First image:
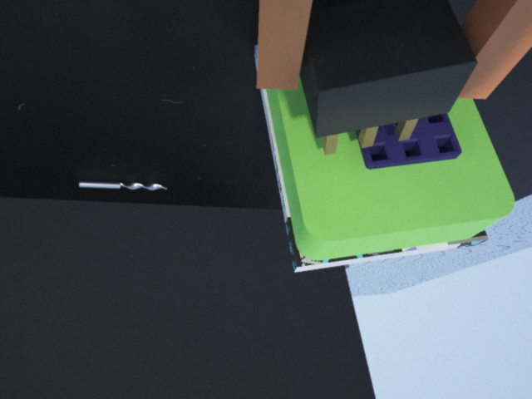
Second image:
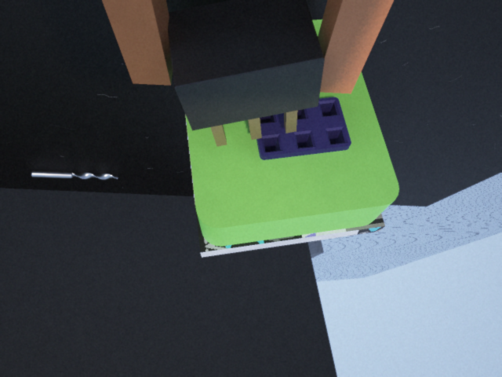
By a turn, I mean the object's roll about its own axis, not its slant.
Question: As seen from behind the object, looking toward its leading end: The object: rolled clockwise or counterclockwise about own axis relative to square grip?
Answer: counterclockwise
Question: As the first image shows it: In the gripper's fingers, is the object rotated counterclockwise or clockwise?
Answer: counterclockwise
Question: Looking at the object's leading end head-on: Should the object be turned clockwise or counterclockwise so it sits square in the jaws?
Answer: counterclockwise
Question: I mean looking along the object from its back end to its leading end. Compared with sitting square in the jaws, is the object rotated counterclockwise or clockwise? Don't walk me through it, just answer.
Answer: counterclockwise
